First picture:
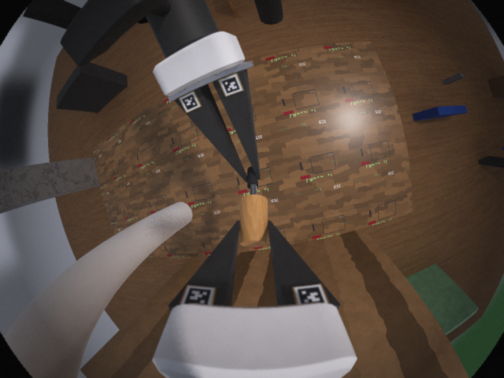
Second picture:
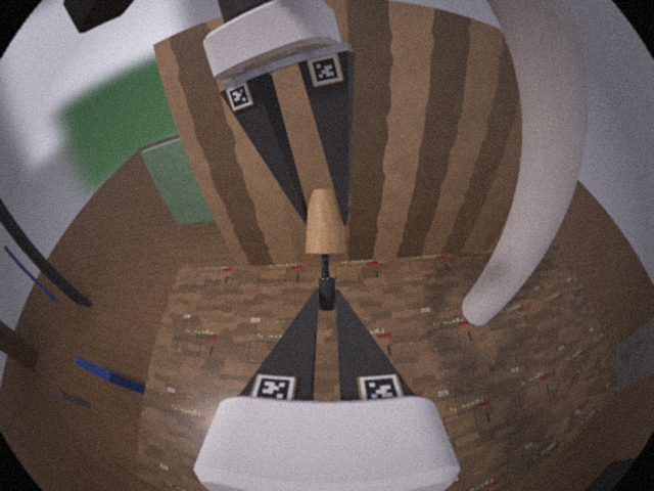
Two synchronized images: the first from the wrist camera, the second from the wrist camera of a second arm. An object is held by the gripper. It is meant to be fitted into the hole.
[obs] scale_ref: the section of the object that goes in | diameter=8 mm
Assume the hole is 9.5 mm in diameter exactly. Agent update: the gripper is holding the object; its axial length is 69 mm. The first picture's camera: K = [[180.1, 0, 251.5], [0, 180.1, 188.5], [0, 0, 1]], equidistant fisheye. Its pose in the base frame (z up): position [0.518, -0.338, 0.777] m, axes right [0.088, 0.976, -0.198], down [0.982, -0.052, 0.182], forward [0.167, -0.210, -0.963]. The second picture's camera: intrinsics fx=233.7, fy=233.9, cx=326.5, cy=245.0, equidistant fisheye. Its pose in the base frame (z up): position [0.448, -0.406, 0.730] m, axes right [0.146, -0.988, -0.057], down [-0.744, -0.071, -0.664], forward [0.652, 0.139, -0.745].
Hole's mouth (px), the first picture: x=252, y=186
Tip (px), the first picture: x=253, y=185
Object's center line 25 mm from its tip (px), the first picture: x=253, y=205
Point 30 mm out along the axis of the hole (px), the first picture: x=252, y=209
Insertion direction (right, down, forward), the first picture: [0.00, -0.85, 0.53]
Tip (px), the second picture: x=325, y=278
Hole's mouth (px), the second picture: x=326, y=278
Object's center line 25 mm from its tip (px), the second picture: x=325, y=247
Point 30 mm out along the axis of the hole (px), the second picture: x=326, y=241
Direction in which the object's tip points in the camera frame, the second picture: [0.00, 1.00, 0.00]
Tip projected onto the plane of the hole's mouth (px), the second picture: x=325, y=278
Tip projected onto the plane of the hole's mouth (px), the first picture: x=253, y=185
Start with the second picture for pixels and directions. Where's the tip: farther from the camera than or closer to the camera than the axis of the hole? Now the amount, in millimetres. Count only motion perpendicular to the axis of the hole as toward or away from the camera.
1.1 mm closer
